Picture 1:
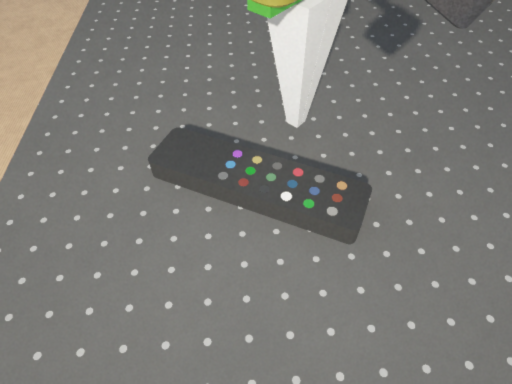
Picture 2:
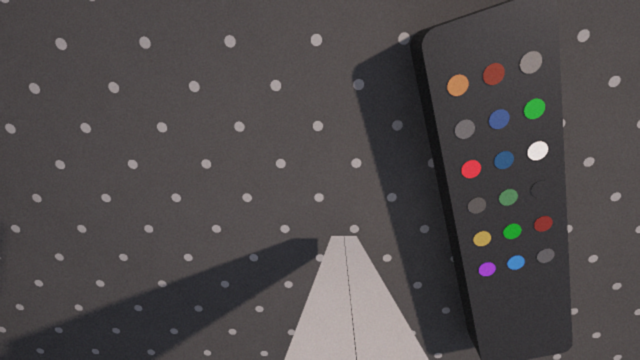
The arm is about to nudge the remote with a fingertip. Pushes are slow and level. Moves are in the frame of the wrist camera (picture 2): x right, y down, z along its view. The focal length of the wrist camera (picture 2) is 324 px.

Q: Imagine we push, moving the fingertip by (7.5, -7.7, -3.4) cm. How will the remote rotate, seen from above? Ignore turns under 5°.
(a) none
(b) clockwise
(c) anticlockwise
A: b

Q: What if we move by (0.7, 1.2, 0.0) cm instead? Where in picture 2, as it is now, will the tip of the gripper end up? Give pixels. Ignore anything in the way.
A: (358, 271)

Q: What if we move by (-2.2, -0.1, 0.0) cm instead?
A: (294, 242)

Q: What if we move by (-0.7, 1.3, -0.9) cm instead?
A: (329, 281)
